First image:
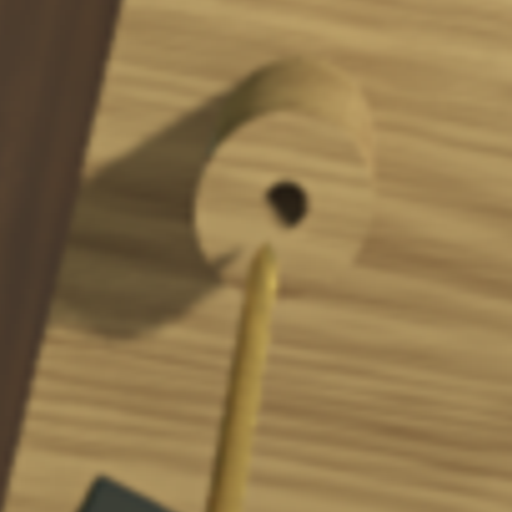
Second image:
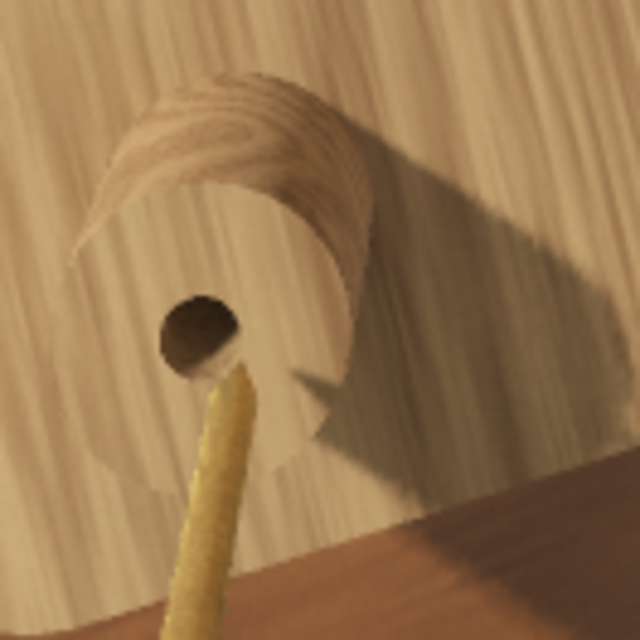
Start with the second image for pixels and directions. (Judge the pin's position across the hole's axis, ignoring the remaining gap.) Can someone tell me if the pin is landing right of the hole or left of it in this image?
It's landing right of it.
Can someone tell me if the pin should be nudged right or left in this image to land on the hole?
It should be nudged left.
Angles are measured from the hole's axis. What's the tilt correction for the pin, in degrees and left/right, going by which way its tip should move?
2.2° right
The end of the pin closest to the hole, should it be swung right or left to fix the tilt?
It should be swung right.
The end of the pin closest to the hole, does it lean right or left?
It leans left.
